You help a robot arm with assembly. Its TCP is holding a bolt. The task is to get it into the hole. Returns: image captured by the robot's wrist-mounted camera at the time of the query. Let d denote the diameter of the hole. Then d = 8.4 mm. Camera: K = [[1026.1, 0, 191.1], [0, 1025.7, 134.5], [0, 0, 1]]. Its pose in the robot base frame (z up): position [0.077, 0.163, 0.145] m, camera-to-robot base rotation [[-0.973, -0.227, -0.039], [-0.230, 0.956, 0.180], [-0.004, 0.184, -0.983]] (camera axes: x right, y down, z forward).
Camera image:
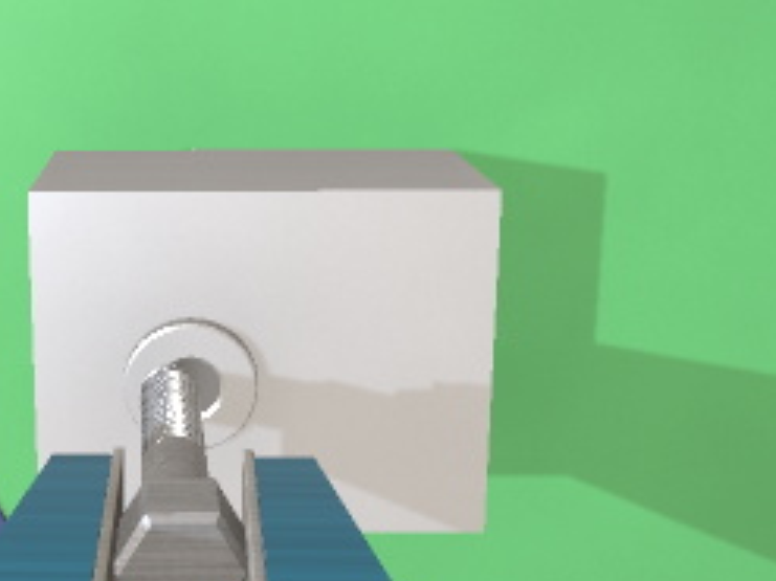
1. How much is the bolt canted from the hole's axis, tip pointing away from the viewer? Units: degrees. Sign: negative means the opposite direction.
0
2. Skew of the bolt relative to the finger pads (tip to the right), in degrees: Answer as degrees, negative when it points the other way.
-3
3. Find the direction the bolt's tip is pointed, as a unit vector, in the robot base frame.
[0.06, 0.01, -1.00]
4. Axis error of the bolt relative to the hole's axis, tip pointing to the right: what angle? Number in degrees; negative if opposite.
-3
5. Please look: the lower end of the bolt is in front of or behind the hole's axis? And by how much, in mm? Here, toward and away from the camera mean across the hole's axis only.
in front, 0.1 mm
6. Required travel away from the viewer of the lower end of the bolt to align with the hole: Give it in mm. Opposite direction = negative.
0.1
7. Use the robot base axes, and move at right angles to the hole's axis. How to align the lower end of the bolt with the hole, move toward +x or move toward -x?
-x
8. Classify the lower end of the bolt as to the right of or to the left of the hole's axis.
left
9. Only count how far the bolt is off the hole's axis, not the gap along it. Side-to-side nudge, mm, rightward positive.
3.0 mm
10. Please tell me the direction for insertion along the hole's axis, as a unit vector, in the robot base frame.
[0.00, 0.00, -1.00]
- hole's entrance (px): [190, 389]
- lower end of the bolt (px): [168, 391]
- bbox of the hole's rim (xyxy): [160, 361, 220, 416]
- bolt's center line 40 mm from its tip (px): [181, 564]
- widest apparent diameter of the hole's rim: 60 px
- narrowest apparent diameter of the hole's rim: 56 px
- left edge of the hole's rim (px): [160, 387]
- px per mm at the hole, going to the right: 7.2
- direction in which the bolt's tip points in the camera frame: [-0.05, -0.19, 0.98]
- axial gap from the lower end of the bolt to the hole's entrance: 1.2 mm
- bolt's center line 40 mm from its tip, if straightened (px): [158, 563]
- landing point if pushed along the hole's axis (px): [169, 387]
